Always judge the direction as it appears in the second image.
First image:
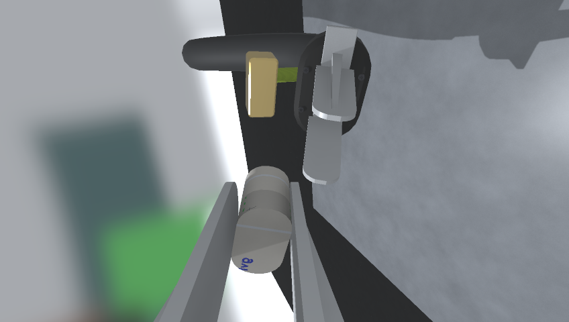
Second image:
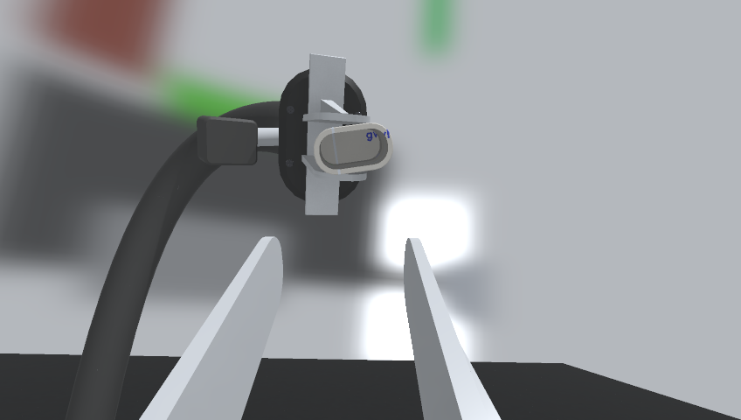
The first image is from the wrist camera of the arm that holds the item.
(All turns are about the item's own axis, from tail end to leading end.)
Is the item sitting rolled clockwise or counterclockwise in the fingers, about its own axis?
counterclockwise
